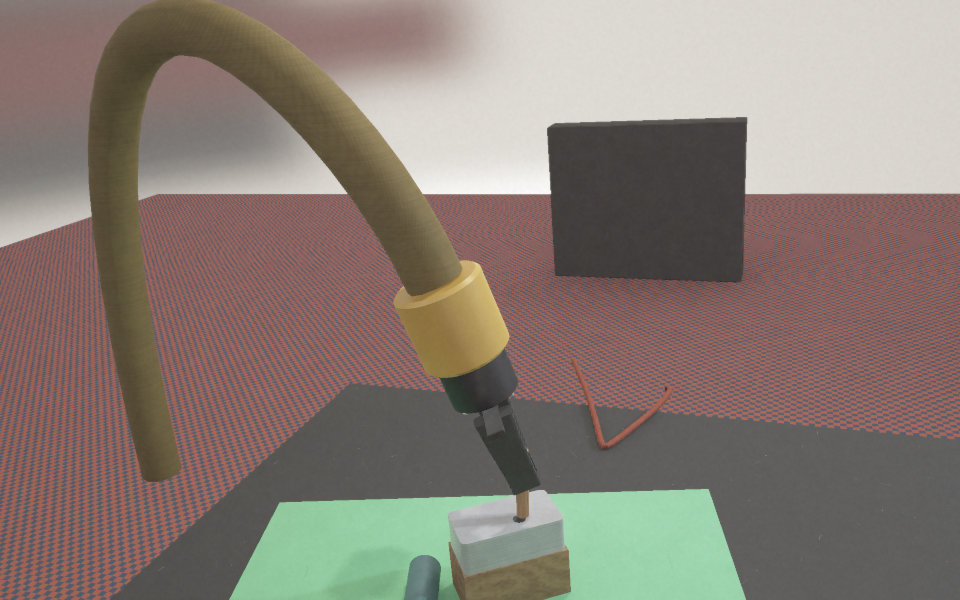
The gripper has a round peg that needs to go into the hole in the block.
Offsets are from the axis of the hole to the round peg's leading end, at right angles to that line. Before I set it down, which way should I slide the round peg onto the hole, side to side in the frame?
Left
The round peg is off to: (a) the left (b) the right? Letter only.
b
